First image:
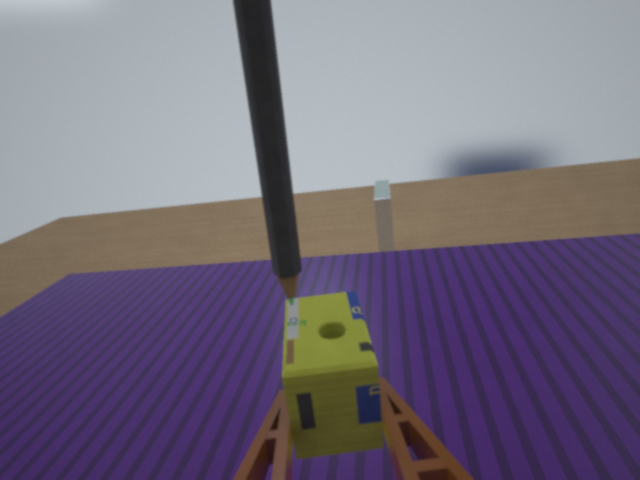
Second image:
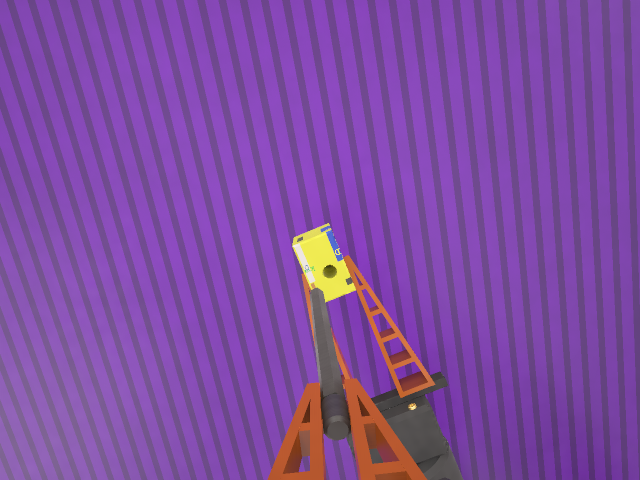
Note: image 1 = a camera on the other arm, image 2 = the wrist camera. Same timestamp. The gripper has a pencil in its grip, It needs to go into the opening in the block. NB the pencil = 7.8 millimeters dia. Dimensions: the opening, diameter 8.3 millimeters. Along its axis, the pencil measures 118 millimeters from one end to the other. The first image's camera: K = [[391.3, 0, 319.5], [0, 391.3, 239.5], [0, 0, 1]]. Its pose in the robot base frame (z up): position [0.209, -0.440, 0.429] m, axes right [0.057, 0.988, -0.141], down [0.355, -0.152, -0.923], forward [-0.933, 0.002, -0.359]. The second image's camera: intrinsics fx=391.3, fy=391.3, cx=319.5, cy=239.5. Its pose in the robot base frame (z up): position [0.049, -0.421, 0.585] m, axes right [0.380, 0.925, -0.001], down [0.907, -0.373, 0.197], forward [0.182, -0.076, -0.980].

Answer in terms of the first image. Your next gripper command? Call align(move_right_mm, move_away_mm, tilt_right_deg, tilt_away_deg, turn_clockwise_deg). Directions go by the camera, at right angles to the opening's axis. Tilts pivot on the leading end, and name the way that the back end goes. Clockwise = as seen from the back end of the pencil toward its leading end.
align(10.4, 1.9, -1, 2, 0)
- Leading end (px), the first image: (292, 304)
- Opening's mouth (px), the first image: (332, 330)
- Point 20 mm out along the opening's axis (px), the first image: (325, 268)
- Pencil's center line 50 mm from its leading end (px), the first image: (267, 118)
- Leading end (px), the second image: (315, 287)
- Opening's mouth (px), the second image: (329, 272)
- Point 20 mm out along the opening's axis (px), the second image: (331, 281)
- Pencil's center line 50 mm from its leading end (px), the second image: (321, 325)
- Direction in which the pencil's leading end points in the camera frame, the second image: [-0.06, -0.21, 0.98]
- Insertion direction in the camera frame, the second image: [-0.03, -0.18, 0.98]
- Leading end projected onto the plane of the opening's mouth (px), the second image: (315, 282)
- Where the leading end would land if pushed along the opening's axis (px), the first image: (297, 338)
